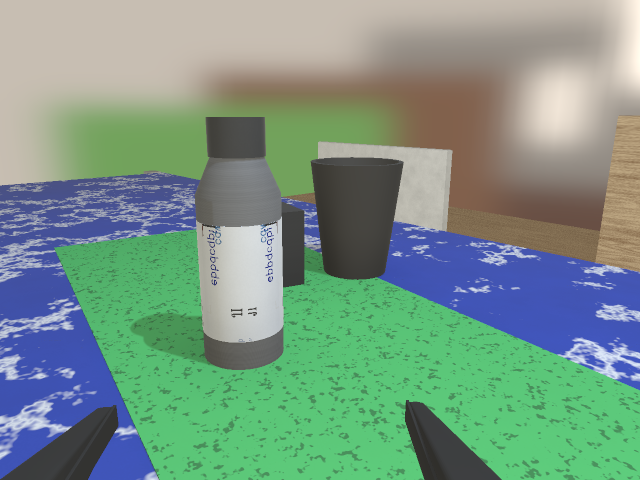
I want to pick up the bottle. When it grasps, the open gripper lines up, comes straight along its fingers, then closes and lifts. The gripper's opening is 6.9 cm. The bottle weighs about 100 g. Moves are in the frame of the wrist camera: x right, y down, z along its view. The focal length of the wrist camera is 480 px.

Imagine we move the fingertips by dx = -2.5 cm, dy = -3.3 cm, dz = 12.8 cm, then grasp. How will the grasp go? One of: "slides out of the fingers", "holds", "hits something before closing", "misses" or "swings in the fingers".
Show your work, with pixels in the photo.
Open fingertips: (174, 256) and (311, 255)
Their height above the table: 5.3 cm
Way in: clear.
The fingers overlap it by 1.9 cm from their tips.
Width at the pads: 4.1 cm
Once gripped, the pads press on it about 10° from head-on.
Weight: about 100 g
Center of mass: (240, 254)
The pads can hold that.
Answer: holds
